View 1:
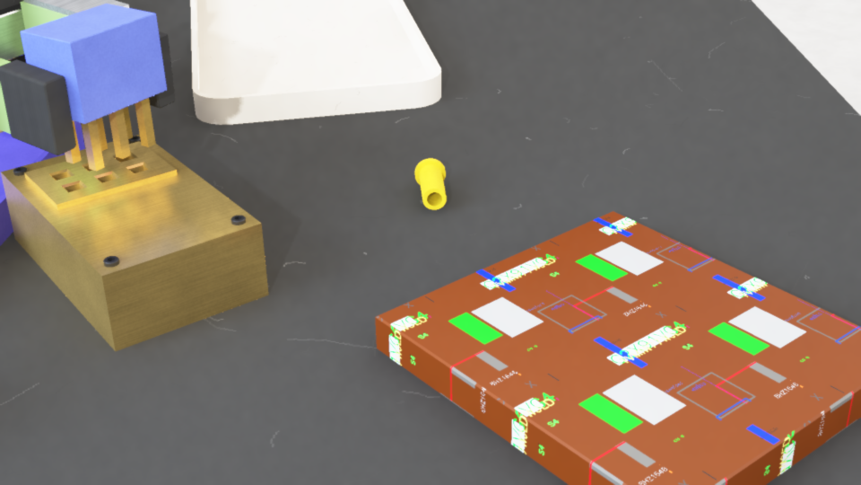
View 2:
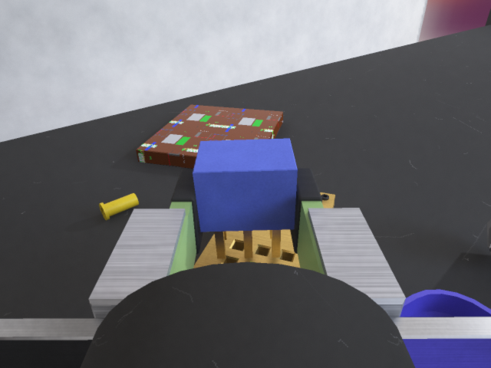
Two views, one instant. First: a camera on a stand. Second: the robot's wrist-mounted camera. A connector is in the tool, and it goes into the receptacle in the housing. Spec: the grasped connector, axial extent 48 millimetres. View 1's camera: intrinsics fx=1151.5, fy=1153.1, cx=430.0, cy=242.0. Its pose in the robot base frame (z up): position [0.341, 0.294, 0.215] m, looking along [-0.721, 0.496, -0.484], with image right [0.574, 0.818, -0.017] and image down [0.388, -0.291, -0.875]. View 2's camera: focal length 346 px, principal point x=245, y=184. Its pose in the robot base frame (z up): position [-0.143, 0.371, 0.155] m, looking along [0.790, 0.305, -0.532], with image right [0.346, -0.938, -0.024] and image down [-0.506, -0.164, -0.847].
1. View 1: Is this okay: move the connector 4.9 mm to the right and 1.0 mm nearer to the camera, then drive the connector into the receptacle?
Not yet. That move goes the wrong way. Turn the connector 19° clockwise, as seen from its upper end. Move the connector 4.9 mm to the left and 1.0 mm nearer to the camera. Then slide it straight in.
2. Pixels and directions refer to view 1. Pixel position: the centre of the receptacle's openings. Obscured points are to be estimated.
x=100, y=171
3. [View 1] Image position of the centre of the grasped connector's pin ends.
x=111, y=152
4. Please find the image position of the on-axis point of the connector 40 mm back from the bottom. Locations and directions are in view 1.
x=92, y=44
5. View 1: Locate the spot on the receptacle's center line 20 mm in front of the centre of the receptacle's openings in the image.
x=91, y=119
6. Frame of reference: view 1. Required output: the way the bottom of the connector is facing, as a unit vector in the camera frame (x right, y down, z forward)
[0.03, 0.88, 0.47]
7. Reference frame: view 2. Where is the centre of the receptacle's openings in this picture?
x=258, y=258
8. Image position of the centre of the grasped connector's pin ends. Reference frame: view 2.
x=248, y=245
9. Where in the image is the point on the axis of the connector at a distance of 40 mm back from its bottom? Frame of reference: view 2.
x=245, y=171
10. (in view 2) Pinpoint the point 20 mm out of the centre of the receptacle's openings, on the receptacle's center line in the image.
x=258, y=224
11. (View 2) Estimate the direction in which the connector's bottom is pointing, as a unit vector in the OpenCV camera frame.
[0.03, 0.83, 0.55]
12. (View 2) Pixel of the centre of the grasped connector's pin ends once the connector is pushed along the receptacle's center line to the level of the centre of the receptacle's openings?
x=248, y=255
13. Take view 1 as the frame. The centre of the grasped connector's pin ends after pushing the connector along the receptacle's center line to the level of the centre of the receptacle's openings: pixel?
x=114, y=168
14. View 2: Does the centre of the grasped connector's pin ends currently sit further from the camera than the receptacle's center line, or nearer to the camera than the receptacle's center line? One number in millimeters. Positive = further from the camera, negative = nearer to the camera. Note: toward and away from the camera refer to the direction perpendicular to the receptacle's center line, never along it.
+2.2
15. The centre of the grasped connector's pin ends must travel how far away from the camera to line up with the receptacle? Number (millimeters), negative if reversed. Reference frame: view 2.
-2.2
